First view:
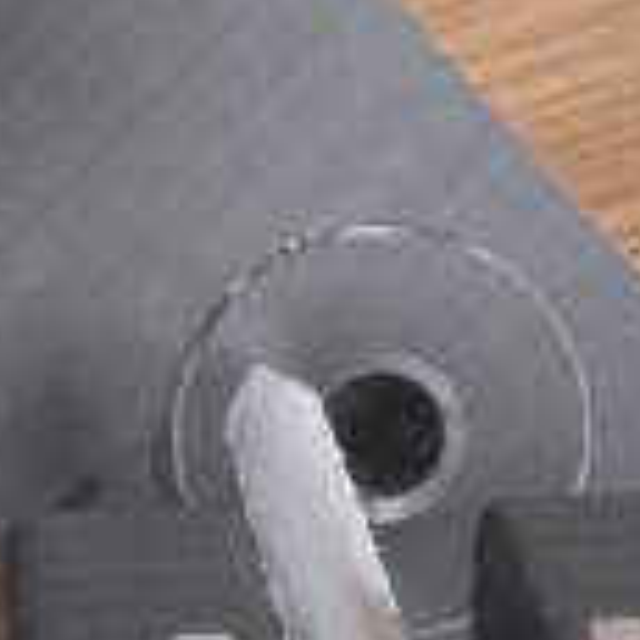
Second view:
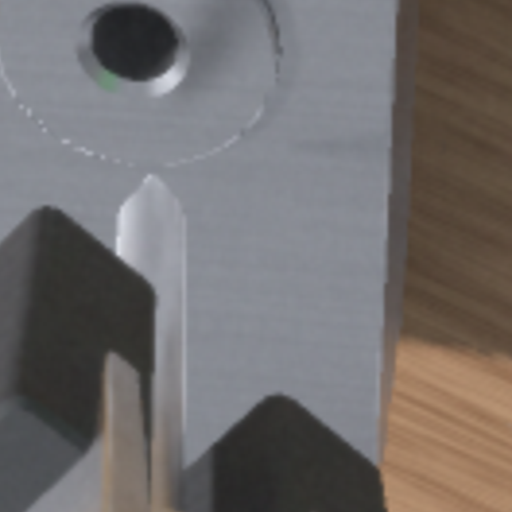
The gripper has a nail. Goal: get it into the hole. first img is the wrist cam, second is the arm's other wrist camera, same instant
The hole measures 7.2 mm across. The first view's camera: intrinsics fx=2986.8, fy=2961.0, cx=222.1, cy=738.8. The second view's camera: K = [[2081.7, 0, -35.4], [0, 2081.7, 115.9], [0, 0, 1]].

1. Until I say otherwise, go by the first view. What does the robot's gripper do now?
Swing the nail's rear end 15° toward the top of the picture, pivoting on its leading end. Shift the nail 7.5 mm to the right and 4.3 mm toward the bottom of the picture. Then push it straight in.
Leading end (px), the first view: (257, 371)
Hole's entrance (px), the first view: (384, 438)
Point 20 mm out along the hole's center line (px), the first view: (443, 489)
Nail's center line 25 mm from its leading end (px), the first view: (322, 570)
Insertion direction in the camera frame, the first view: [-0.09, -0.22, 0.97]
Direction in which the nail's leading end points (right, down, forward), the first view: [-0.11, -0.47, 0.88]
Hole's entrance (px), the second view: (131, 50)
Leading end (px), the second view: (153, 178)
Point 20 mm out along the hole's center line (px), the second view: (80, 201)
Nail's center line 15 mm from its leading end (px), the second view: (150, 265)
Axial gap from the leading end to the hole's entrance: 5.6 mm
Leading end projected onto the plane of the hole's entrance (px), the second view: (165, 138)
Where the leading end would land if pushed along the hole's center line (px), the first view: (247, 361)
